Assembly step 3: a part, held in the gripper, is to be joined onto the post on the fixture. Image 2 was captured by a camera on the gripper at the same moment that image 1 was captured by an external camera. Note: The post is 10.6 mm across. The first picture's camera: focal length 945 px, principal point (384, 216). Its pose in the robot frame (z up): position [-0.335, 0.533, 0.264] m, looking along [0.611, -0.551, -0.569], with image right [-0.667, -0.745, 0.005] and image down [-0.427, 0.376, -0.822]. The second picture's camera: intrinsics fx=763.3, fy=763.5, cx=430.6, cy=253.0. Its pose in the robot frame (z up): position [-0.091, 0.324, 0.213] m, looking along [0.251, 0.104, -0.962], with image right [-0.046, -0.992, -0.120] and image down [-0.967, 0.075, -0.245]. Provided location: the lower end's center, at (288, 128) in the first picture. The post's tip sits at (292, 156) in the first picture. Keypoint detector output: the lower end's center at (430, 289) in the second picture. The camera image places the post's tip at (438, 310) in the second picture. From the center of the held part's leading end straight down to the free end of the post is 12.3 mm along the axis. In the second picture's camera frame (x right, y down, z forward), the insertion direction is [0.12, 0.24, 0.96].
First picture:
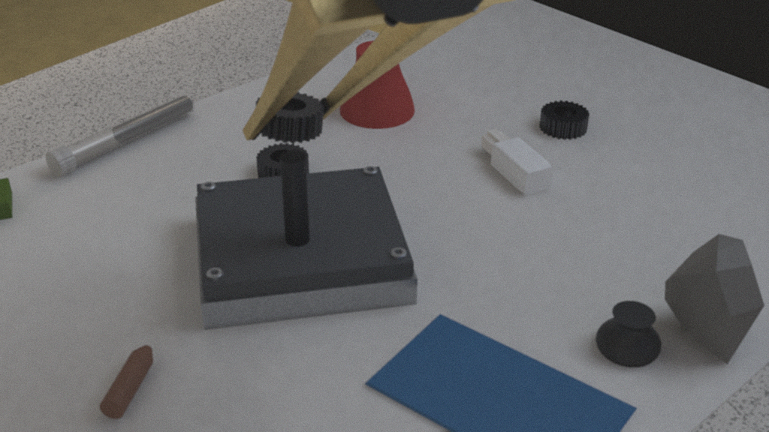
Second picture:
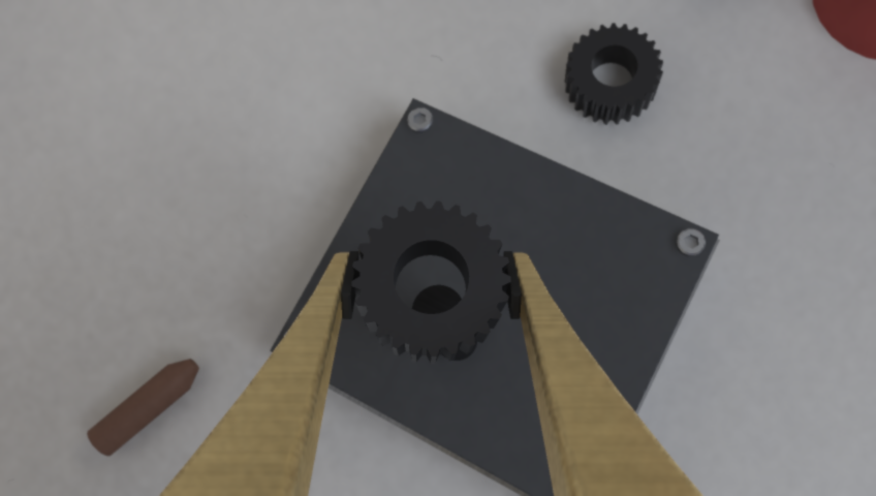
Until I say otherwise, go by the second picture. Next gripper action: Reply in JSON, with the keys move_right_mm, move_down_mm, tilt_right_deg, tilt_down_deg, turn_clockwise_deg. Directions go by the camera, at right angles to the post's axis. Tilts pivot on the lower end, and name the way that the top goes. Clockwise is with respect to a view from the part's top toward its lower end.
{"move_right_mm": 0.0, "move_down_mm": 1.9, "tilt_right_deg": -8, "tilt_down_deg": 0, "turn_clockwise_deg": 0}
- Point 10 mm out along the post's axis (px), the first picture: (291, 135)
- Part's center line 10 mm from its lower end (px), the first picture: (290, 105)
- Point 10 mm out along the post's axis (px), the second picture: (432, 301)
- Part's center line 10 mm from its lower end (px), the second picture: (431, 277)
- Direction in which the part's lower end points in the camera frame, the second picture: [-0.01, 0.25, 0.97]
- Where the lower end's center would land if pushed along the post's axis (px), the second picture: (438, 301)
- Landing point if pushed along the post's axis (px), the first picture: (290, 154)
